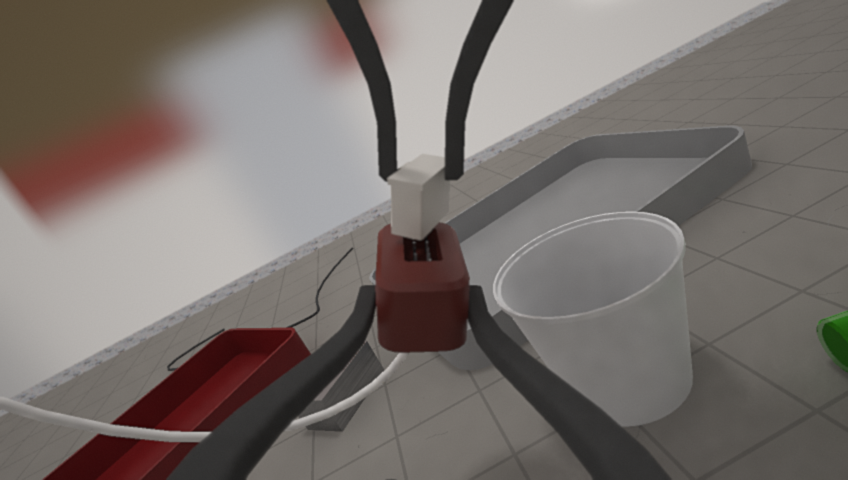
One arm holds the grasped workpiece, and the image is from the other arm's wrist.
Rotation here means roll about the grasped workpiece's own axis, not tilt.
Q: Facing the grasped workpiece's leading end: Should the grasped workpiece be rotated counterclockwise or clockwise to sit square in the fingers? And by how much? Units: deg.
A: 27° clockwise
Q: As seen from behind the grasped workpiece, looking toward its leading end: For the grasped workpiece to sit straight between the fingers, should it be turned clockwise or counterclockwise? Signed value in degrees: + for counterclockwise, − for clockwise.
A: 27
